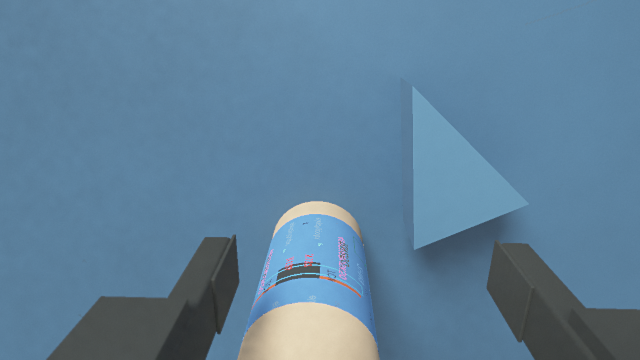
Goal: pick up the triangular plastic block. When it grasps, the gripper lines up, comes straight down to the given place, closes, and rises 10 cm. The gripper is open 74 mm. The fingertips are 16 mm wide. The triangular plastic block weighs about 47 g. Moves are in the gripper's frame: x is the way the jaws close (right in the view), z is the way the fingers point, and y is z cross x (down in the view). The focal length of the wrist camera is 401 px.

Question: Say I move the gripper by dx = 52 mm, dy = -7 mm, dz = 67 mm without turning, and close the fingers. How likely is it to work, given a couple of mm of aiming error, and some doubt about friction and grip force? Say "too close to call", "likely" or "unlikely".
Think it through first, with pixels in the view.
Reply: Open fingertips: [387, 166] and [557, 169]
Their height above the table: 18 mm
Way in: clear.
The fingers overlap it by 11 mm from their tips.
Width at the pads: 42 mm
Once gripped, the pads press on it about 20° from head-on.
Weight: about 47 g
Center of mass: [443, 172], 4 mm horizontally from the middle of where it's gripped
The pads can hold that.
Answer: likely

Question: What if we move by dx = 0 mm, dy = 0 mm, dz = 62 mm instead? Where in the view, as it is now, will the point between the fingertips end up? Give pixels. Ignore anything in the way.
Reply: [353, 184]

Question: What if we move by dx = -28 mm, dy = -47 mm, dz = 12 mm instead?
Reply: [266, 90]

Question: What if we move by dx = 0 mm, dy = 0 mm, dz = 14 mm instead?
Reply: [360, 238]

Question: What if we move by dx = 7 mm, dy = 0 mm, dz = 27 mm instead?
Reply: [376, 221]

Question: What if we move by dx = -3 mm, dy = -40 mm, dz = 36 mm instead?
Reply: [352, 102]

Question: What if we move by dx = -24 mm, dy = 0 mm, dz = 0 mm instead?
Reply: [281, 259]

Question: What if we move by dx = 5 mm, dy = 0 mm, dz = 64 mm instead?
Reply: [363, 183]

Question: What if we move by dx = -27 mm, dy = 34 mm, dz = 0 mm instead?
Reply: [275, 349]
